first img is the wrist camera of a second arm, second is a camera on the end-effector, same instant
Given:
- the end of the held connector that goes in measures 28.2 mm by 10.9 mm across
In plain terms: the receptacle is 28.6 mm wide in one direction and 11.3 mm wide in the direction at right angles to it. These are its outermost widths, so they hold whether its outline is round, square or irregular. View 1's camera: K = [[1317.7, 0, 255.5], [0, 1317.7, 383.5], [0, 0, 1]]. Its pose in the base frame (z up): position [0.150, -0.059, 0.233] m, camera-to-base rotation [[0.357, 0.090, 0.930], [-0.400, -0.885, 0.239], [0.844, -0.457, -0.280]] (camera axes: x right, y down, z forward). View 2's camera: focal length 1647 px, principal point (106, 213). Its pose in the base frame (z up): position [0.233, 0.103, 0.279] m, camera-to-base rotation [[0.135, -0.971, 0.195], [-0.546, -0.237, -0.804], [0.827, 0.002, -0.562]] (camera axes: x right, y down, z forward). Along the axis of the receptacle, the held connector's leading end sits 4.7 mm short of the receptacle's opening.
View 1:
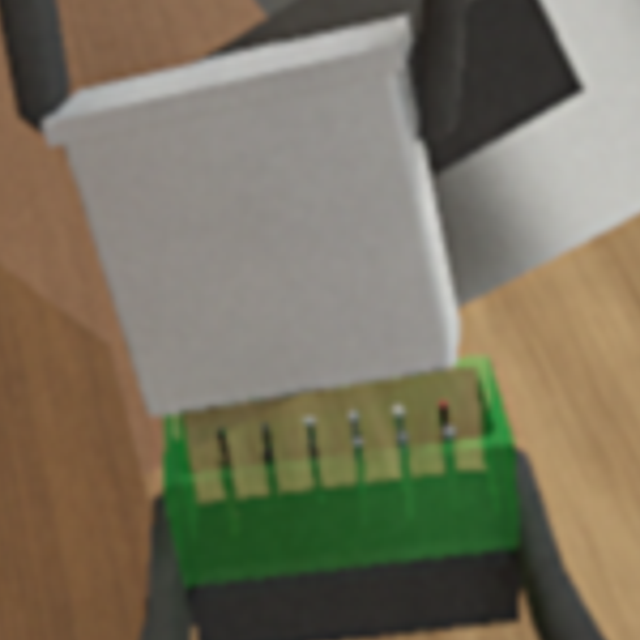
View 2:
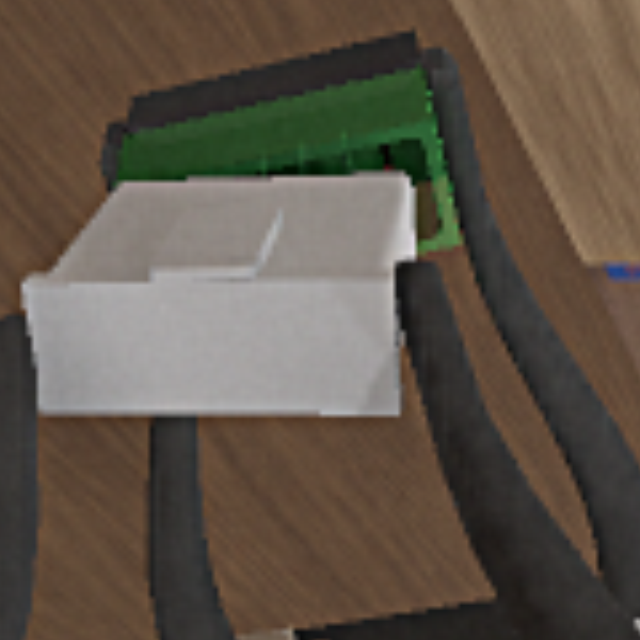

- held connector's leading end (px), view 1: (304, 368)
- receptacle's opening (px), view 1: (331, 418)
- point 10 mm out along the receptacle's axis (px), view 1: (320, 327)
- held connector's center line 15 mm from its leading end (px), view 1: (264, 214)
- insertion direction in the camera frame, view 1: [0.13, 0.81, 0.57]
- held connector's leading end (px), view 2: (264, 231)
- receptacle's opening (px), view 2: (287, 217)
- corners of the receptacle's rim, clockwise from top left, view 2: (131, 199), (421, 135), (444, 236), (162, 294)
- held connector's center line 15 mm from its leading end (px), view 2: (236, 289)
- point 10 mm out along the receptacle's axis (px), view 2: (288, 270)
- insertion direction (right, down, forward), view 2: [0.09, -0.48, 0.87]
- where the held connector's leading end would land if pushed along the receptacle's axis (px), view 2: (264, 207)
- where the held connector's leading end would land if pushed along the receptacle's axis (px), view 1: (310, 410)
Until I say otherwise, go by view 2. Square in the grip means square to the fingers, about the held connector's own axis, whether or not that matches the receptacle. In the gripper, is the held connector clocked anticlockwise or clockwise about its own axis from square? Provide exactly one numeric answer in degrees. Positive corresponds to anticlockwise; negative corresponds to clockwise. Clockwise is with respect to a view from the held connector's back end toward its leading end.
-2
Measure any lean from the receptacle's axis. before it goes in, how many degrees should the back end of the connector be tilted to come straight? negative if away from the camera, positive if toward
-10°
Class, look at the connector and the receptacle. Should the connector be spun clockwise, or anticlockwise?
anticlockwise
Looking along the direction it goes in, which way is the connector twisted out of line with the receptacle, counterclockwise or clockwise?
It's twisted 9° clockwise out of line.
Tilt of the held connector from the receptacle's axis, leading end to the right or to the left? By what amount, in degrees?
9 degrees right
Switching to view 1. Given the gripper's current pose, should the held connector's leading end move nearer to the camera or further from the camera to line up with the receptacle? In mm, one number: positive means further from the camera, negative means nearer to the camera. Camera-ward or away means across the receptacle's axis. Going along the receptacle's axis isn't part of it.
-1.7
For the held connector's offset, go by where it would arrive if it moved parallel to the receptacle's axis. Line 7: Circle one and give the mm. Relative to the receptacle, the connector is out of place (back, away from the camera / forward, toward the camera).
Back, away from the camera, 1.7 mm
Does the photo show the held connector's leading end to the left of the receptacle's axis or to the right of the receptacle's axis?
left
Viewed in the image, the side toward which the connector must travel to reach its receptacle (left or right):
Right
